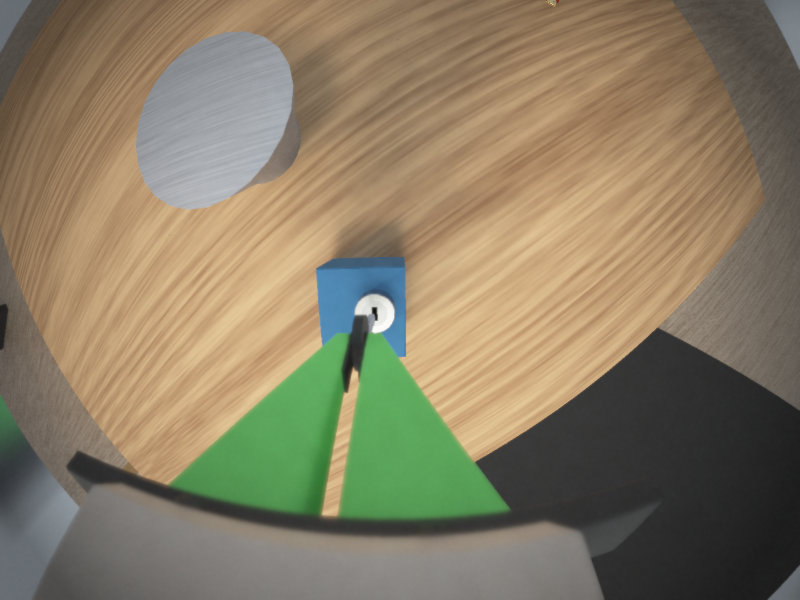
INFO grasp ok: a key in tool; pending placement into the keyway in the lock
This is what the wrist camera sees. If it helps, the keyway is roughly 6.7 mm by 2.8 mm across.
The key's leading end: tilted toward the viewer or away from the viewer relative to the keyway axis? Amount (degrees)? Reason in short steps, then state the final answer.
Leading end at (372, 319)
30 mm back along its center line: (362, 339)
If it were straight, that would be at (365, 345)
The difference has a component of 4.7 px toward the viewer
At about 2.7 px/mm, that's 4.7 / 2.7 = 1.7 mm
Its rear end leans asin(1.7 / 30) = 3° that way, so its leading end points away from the viewer
Answer: away, 3°
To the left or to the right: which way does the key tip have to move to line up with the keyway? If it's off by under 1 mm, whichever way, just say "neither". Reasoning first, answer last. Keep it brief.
Leading end at (372, 319), keyway at (374, 313)
Gap along the axis ≈ 8.7 mm
Pushed straight in, it lands at (374, 313)
Its miss has a component of 0.6 px to the left
Scale that way ≈ 2.18 px/mm
Offset = 0.6 / 2.18 = 0.3 mm
Answer: neither
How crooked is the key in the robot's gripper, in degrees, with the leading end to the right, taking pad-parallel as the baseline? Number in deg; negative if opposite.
+2
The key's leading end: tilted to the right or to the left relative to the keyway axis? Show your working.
Leading end at (372, 319)
30 mm back along its center line: (362, 339)
If it were straight, that would be at (365, 345)
The difference has a component of 4.2 px to the left
At about 2.92 px/mm, that's 4.2 / 2.92 = 1.4 mm
Its rear end leans asin(1.4 / 30) = 3° that way, so its leading end points to the right
Answer: right
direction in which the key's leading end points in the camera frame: [0.03, -0.20, 0.98]
